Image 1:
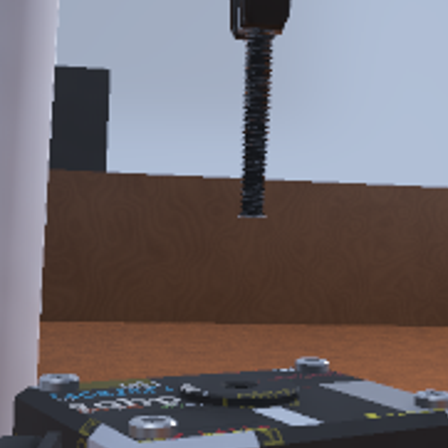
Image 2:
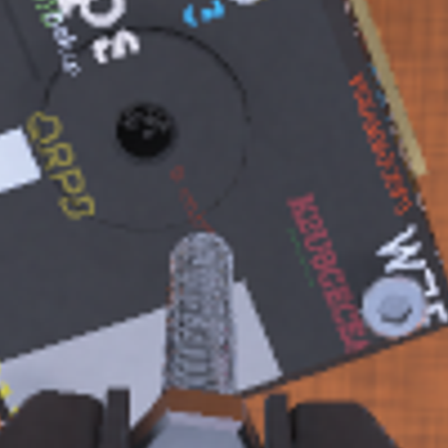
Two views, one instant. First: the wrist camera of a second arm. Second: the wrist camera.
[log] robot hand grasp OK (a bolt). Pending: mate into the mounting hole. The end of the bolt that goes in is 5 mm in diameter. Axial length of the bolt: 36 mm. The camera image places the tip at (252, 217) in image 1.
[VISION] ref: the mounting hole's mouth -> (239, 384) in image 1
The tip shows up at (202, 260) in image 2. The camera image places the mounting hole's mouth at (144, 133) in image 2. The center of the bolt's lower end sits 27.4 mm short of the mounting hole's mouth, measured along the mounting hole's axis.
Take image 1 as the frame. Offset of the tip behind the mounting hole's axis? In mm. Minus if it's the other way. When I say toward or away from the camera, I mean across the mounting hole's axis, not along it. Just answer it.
5.9
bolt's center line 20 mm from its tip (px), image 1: (256, 100)
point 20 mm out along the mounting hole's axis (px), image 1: (244, 262)
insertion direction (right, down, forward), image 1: [-0.04, 1.00, -0.02]
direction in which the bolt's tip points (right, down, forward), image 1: [-0.04, 1.00, -0.02]
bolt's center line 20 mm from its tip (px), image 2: (198, 367)
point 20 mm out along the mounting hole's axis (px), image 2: (133, 206)
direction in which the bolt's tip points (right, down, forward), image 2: [0.02, -0.20, 0.98]
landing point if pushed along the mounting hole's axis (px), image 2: (205, 153)
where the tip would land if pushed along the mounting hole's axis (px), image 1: (245, 378)
